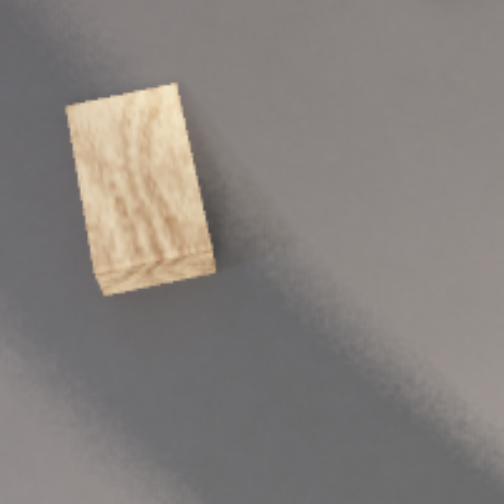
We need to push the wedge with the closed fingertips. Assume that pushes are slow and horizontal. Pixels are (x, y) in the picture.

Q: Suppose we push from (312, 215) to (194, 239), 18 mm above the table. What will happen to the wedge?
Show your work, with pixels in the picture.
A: In the picture, it goes mostly left.
The center of mass is at (143, 206). Projected to the push's height, it's at (141, 199).
The push's line passes below the center of mass.
Pushing left, below the center of mass, turns it clockwise.
Answer: It slides, and turns clockwise by about 20° (seen from above).
